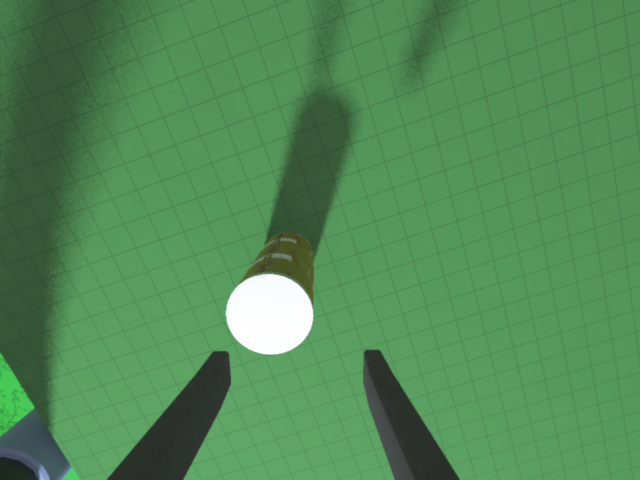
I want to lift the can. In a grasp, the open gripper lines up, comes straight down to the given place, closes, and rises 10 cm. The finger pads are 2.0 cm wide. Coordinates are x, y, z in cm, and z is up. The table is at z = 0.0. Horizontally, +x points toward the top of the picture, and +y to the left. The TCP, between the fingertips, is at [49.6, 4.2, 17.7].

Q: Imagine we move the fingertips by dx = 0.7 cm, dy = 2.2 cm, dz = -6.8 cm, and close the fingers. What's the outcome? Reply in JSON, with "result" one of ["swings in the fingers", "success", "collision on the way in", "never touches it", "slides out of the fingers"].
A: {"result": "success"}

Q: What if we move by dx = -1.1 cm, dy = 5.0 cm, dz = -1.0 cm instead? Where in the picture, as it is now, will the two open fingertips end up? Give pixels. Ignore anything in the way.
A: [141, 376] and [265, 375]

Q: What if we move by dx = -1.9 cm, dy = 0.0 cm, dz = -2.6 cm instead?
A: [244, 370] and [355, 368]

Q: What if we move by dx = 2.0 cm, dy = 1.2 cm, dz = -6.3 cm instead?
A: [235, 284] and [332, 283]

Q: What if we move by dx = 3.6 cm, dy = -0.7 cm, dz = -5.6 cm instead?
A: [261, 265] and [363, 264]
